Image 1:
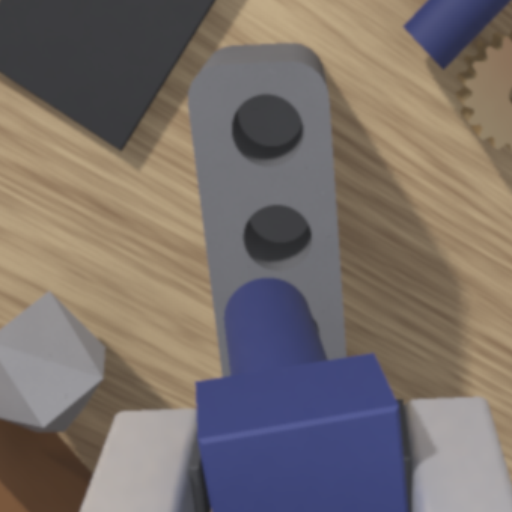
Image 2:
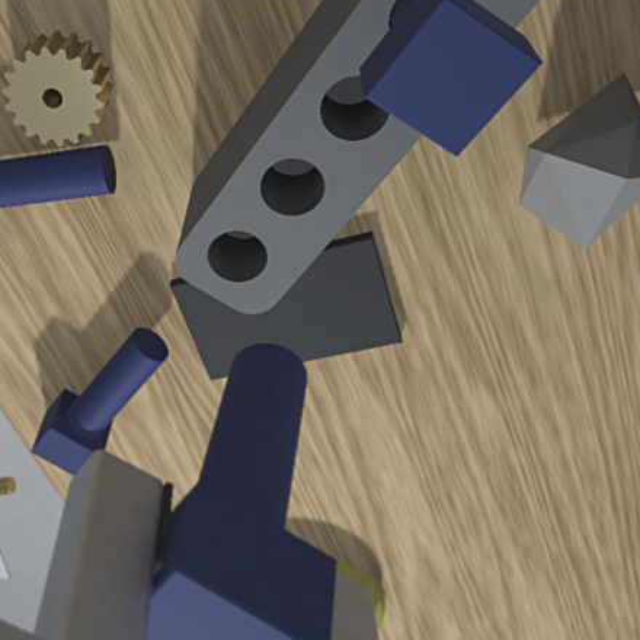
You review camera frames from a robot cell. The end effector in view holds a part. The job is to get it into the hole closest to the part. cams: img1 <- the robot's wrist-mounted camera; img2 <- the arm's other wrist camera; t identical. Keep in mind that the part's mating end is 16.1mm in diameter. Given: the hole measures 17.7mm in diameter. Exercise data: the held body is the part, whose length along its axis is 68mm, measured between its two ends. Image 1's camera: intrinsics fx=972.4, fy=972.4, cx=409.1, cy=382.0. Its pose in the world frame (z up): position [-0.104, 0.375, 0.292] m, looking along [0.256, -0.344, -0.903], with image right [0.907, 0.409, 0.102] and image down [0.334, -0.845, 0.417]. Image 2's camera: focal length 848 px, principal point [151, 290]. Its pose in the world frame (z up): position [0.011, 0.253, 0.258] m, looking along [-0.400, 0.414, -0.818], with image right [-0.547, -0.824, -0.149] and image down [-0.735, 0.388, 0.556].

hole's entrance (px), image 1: [277, 238]
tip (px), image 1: [267, 318]
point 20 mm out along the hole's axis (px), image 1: [276, 261]
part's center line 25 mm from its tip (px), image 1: [280, 371]
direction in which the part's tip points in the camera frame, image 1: [-0.21, -0.41, 0.89]
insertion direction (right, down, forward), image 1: [-0.10, -0.42, 0.90]
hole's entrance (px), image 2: [292, 187]
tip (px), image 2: [268, 375]
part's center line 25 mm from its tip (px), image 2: [251, 454]
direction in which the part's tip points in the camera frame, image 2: [0.24, -0.50, 0.83]
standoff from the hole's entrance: 75.1 mm
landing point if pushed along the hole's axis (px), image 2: [278, 204]
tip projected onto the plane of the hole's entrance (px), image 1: [276, 214]
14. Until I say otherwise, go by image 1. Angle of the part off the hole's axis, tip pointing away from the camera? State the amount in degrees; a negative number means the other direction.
1
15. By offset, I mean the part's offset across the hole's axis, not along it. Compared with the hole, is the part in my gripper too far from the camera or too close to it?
It's too close to the camera.
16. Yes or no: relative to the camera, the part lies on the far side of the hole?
No
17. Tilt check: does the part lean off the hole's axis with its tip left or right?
left
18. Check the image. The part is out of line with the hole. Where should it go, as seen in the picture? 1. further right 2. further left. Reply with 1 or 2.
1
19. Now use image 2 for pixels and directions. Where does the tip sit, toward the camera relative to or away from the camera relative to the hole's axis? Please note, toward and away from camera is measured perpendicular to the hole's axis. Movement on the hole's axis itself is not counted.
away
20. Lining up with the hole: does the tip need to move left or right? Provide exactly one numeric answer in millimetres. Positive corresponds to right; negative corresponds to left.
3.7
